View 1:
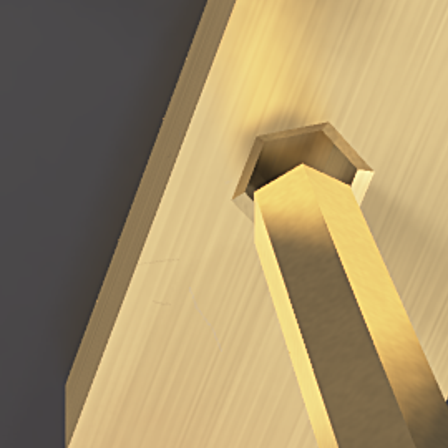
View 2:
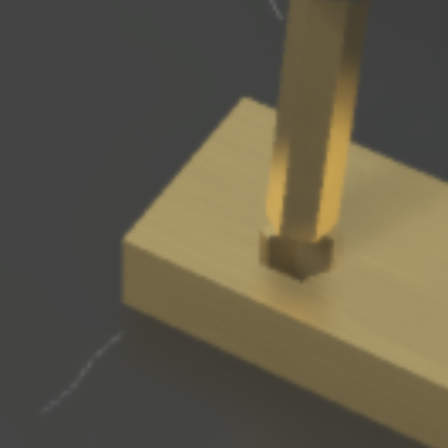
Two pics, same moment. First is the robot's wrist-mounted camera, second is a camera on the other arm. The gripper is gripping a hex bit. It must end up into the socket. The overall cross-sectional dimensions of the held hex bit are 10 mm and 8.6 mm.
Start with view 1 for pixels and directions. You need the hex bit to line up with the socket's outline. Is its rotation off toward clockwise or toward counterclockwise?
It's off toward counterclockwise.

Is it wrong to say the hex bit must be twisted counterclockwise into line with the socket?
Yes

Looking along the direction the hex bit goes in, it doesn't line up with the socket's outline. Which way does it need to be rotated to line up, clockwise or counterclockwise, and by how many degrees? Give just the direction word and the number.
clockwise 21

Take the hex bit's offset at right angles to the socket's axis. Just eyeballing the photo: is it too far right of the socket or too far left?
It's too far left.

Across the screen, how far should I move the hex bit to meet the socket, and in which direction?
0.8 mm to the right

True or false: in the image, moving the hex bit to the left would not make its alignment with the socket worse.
False

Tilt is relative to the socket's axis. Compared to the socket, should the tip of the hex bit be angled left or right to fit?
Right.

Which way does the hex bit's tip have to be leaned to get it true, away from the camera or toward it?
Away
